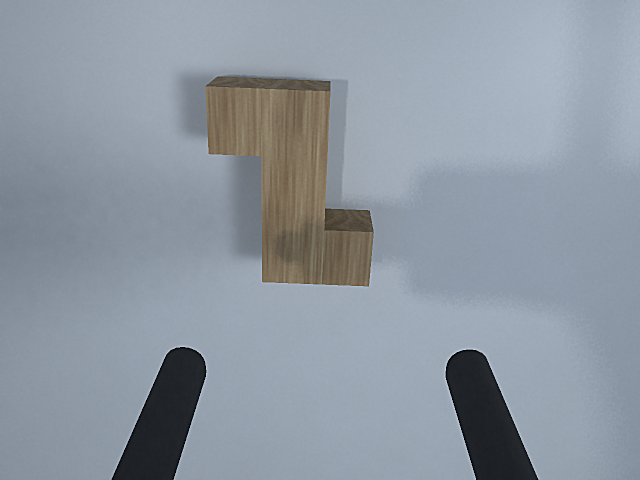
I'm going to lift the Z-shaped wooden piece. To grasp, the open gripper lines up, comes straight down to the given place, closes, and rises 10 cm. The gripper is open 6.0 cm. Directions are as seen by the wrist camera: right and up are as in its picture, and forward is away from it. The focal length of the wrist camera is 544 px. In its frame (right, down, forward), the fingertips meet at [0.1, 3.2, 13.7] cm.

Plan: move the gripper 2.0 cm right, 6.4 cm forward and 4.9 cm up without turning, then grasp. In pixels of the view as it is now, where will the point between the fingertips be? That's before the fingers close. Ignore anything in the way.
[377, 191]

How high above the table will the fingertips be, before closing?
1.5 cm

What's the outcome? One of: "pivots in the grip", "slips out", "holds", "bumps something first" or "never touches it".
bumps something first

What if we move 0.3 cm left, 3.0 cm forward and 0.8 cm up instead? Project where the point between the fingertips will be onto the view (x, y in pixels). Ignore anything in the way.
[313, 317]

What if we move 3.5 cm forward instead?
[324, 339]

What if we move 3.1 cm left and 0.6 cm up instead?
[203, 343]
